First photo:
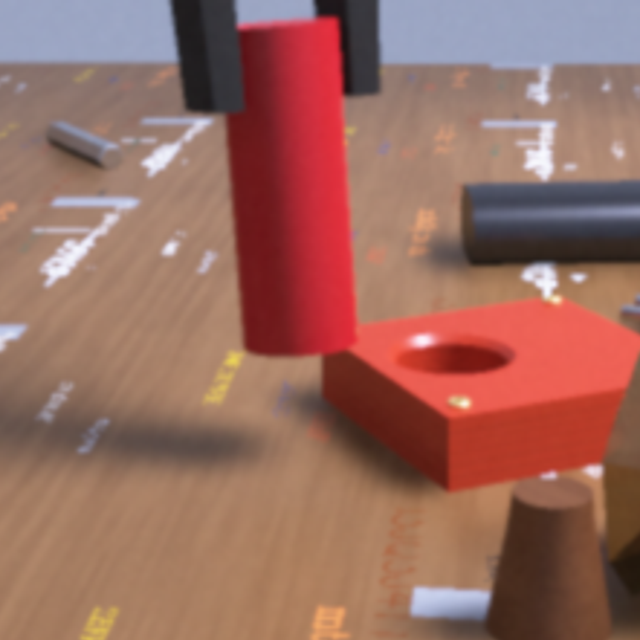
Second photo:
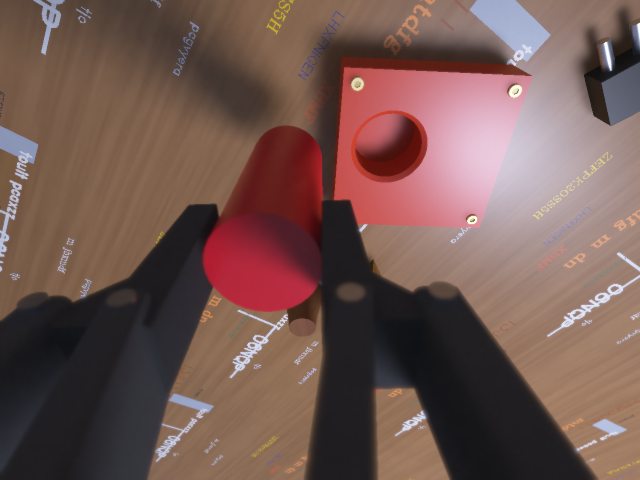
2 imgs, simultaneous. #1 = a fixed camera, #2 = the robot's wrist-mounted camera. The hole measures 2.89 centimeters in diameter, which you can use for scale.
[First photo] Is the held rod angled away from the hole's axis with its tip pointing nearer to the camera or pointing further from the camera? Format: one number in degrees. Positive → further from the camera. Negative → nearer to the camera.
-5

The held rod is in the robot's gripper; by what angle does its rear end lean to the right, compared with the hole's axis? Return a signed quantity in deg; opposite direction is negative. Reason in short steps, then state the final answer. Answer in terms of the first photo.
Tip at [300, 343]
50 mm back along its center line: [285, 139]
If it were straight, that would be at [298, 141]
The difference has a component of 13.3 px to the left
At about 4.23 px/mm, that's 13.3 / 4.23 = 3.1 mm
Its rear end leans asin(3.1 / 50) = 4° that way, so its tip points to the right
So: -4

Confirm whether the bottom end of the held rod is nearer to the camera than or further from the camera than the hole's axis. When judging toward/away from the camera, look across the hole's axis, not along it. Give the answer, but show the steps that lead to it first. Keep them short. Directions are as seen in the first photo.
The first photo: tip at [300, 343], hole at [451, 353]
The second photo: tip at [287, 160], hole at [389, 148]
Let g be the gap along the axis, d the offset away from the first photo's camera, and s the offset to the right in the first photo
s ≈ -37.5 mm
In the first photo it looks 1.9 mm out along the axis: 0.95 g + 0.32 d + 0.01 s = 1.9
In the second photo it looks -39.4 mm across the axis (right is positive): 0.8 d + 0.59 s = -39.4
Solving: g = 9.7 mm, d = -21.6 mm
So: Nearer
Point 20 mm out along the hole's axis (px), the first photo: [452, 278]
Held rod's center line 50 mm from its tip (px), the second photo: [275, 214]
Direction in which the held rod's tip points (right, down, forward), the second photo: [0.00, -0.50, 0.86]
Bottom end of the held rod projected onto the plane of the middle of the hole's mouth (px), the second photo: [289, 150]
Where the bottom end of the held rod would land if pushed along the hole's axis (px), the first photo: [301, 381]
